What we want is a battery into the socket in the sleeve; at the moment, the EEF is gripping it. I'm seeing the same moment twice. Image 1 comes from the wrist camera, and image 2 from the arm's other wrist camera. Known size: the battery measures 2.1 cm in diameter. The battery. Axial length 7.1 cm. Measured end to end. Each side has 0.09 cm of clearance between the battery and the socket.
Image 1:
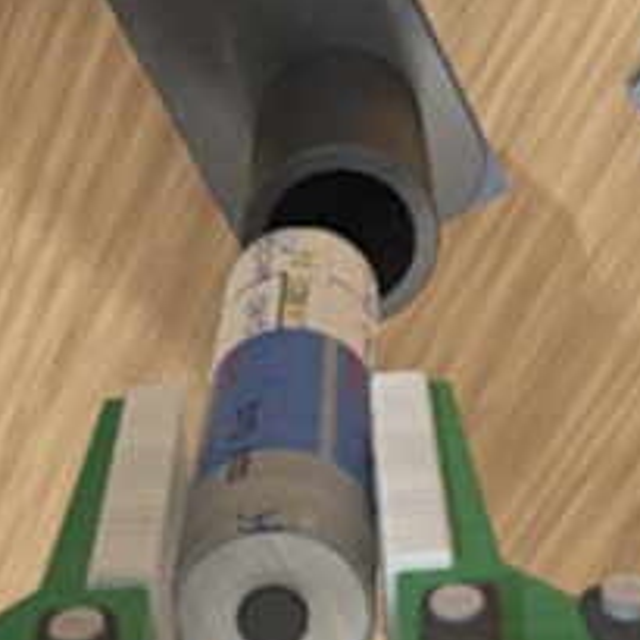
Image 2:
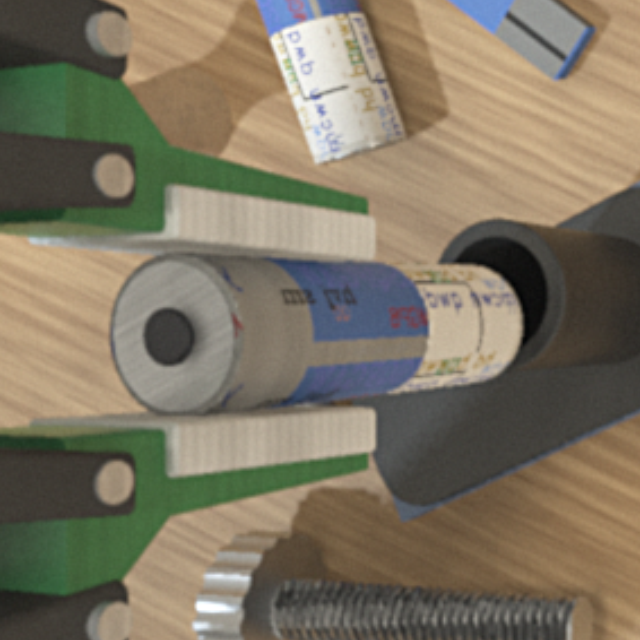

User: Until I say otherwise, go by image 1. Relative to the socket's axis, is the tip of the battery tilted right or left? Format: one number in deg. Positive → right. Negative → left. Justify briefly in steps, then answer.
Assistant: Tip at [302, 296]
50 mm back along its center line: [283, 500]
If it were straight, that would be at [293, 494]
The difference has a component of 9.7 px left
At about 9.03 px/mm, that's 9.7 / 9.03 = 1.1 mm
Its rear end leans asin(1.1 / 50) = 1° that way, so its tip points right
=> 1

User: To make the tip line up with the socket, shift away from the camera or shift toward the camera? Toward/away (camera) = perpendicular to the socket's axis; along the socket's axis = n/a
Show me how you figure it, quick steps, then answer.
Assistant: Image 1: tip at [302, 296], socket at [340, 240]
Image 2: tip at [471, 323], socket at [495, 295]
Let g be the gap along the axis, d the offset away from image 1's camera, and s the offset to the right in image 1
s ≈ -5.3 mm
In image 1 it looks 7.6 mm out along the axis: 0.4 g + 0.92 d + 0.02 s = 7.6
In image 2 it looks 4.1 mm out along the axis: 0.52 g - 0.86 d = 4.1
Solving: g = 12.6 mm, d = 2.9 mm
=> Toward

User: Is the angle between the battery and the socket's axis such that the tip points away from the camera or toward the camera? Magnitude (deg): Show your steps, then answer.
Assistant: Tip at [302, 296]
50 mm back along its center line: [283, 500]
If it were straight, that would be at [293, 494]
The difference has a component of 6.4 px away from the camera
At about 7.94 px/mm, that's 6.4 / 7.94 = 0.8 mm
Its rear end leans asin(0.8 / 50) = 1° that way, so its tip points toward the camera
=> Toward, 1°

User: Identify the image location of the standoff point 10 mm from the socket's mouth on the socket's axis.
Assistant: [340, 269]

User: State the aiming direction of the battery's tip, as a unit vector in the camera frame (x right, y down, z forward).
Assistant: [-0.04, -0.30, 0.95]

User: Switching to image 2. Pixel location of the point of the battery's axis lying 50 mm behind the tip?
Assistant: [281, 332]

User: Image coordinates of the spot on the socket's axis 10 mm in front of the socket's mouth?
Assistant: [466, 294]

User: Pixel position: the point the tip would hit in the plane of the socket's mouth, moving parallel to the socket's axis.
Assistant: [507, 323]

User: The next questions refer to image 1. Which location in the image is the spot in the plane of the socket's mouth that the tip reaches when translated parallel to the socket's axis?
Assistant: [303, 258]

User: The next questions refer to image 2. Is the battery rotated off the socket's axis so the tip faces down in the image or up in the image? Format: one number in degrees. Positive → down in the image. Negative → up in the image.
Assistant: -1
